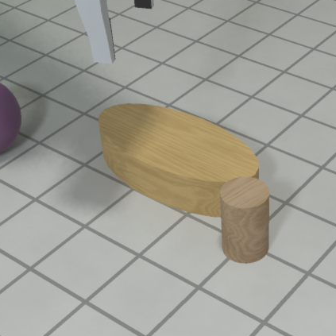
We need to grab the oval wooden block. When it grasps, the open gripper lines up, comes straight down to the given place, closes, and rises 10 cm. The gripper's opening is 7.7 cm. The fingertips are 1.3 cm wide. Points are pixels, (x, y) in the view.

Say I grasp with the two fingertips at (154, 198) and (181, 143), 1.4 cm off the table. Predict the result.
A finger hits the oval wooden block on the way in.
